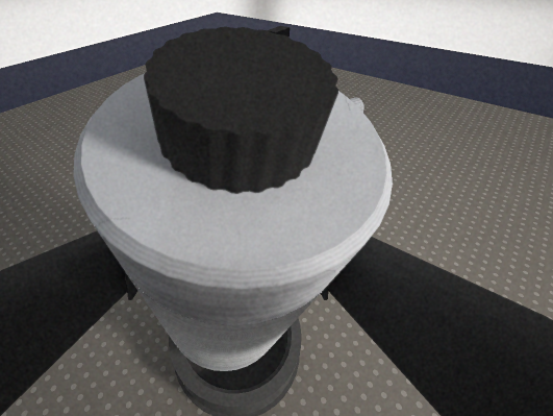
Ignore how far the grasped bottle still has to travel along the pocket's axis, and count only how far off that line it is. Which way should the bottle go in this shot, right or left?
It should go right.

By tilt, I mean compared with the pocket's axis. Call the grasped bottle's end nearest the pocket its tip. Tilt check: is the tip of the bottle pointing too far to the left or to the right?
left

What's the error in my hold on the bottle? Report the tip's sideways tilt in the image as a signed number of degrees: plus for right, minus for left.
-4°

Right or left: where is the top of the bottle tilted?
right

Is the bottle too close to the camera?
No.

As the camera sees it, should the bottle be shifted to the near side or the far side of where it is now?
the near side

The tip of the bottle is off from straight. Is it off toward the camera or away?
away

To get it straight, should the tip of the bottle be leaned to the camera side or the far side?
Lean it 10° to the camera side.

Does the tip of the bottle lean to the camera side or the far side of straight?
It leans to the far side, by 10°.
